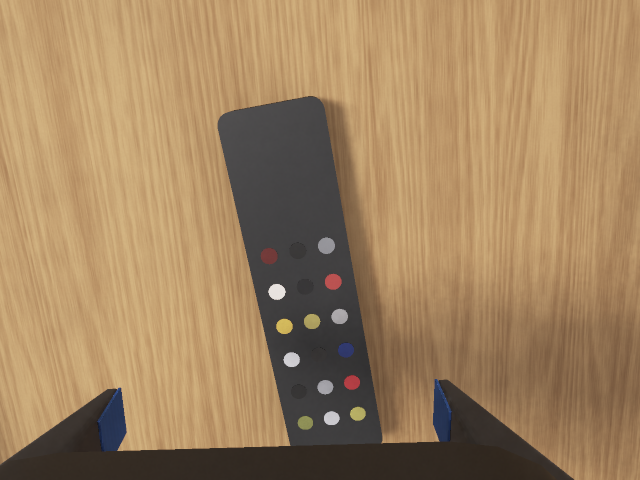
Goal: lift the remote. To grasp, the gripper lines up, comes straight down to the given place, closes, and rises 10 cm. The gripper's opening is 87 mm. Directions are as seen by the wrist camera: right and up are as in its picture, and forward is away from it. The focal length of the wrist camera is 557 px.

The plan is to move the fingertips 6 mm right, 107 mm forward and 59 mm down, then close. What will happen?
A finger catches its edge, and pushes it aside.
